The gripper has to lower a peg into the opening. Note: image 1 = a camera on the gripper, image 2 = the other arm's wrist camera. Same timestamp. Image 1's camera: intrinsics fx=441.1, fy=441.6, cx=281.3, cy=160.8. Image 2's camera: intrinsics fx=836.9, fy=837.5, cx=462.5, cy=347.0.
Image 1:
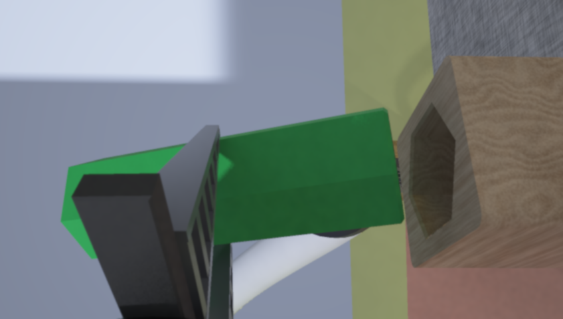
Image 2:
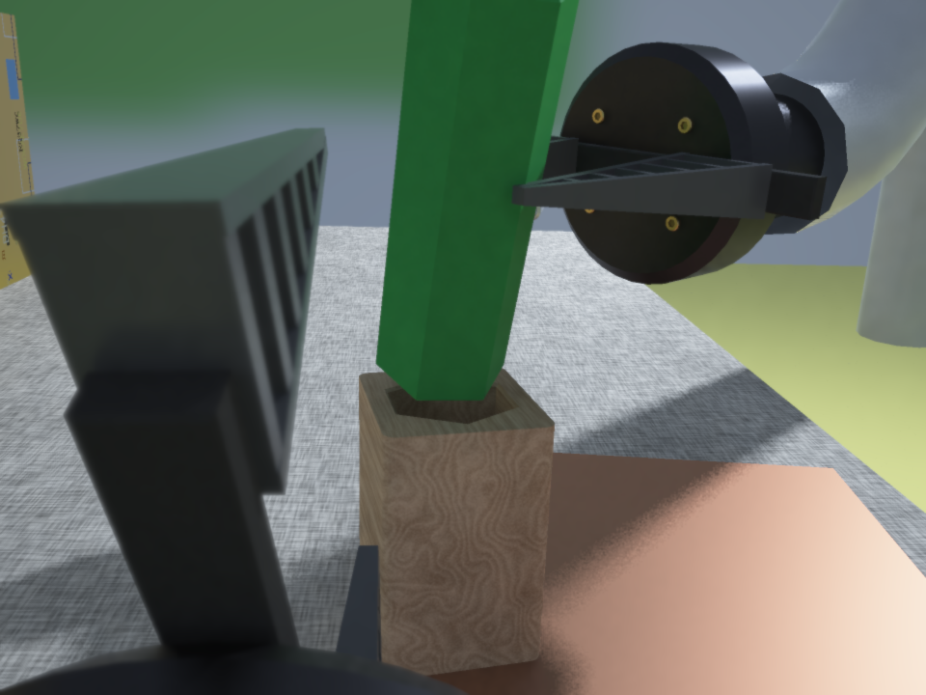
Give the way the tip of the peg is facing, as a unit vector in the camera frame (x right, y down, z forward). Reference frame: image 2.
[-0.14, 0.81, 0.56]
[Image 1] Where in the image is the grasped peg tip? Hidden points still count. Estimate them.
[395, 161]
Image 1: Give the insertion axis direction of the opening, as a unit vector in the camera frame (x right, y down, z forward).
[1.00, 0.01, 0.03]
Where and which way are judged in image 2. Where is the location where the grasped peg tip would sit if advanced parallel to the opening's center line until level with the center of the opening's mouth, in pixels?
[439, 398]
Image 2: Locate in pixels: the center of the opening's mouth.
[450, 397]
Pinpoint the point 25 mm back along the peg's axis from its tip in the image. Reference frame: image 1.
[320, 173]
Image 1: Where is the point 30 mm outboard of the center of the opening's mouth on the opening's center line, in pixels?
[335, 171]
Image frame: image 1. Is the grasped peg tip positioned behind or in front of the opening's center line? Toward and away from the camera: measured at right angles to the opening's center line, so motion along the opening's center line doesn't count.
Behind
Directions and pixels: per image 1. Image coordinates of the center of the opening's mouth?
[428, 171]
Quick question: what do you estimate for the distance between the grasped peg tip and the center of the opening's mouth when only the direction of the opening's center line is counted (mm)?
10
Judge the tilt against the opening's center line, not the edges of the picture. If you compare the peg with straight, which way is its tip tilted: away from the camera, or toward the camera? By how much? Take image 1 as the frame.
Toward the camera, 17 degrees
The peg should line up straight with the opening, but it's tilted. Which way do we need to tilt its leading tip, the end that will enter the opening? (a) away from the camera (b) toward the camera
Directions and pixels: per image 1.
a
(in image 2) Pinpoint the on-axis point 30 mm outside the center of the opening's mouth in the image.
[453, 305]
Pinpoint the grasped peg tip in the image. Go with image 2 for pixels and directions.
[440, 367]
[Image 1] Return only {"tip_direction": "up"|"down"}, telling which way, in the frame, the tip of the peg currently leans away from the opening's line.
{"tip_direction": "up"}
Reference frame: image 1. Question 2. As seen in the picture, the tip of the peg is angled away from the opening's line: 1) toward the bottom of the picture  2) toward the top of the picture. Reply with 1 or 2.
2
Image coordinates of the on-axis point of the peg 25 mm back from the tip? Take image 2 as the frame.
[450, 299]
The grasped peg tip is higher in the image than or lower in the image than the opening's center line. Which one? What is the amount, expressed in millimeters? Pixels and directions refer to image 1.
3 mm higher
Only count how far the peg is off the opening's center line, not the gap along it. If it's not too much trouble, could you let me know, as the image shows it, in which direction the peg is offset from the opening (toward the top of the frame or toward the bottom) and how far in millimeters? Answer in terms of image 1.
Toward the top of the frame, 3 mm
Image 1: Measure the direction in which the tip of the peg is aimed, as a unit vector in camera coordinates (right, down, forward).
[0.95, -0.15, -0.25]
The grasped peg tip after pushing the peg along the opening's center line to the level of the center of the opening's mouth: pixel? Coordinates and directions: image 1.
[427, 162]
